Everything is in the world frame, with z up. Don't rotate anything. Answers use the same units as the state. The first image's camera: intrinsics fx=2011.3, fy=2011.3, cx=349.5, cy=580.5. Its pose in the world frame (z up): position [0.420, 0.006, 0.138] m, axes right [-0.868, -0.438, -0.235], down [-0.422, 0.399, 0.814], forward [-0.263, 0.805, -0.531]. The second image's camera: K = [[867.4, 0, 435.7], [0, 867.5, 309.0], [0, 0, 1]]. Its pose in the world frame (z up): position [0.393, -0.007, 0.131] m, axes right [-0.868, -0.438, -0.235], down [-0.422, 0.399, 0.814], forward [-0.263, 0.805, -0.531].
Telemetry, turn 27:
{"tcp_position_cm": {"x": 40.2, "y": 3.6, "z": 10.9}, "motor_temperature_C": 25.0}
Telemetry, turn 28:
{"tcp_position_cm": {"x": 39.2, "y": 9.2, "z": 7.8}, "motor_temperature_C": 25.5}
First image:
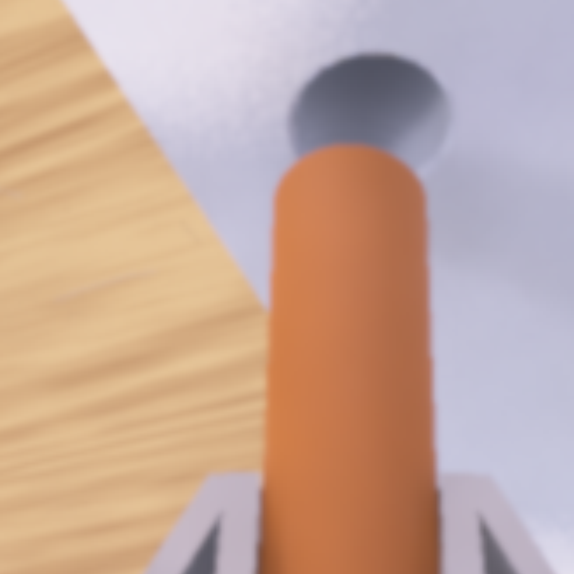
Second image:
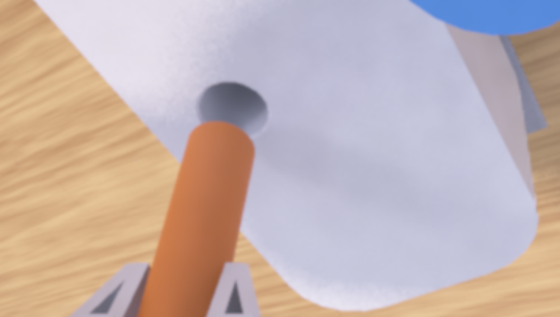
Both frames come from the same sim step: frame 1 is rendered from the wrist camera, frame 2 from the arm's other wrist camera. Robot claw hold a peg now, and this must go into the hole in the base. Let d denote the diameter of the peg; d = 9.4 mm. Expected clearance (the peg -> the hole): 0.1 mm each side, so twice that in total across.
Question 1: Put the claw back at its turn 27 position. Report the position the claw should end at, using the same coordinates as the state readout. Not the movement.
{"x": 40.2, "y": 3.6, "z": 10.9}
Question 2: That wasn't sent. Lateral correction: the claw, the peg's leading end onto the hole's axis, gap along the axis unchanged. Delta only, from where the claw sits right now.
{"x": 0.0, "y": -0.3, "z": -0.1}
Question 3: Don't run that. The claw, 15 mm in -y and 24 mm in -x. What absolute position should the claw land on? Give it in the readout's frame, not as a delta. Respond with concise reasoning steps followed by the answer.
Now at {"x": 39.2, "y": 9.2, "z": 7.8}
Move by {"x": -2.4, "y": -1.5, "z": 0.0}
x: 39.2 - 2.4 = 36.8
y: 9.2 - 1.5 = 7.7
z: 7.8 + 0.0 = 7.8
Answer: {"x": 36.8, "y": 7.7, "z": 7.8}
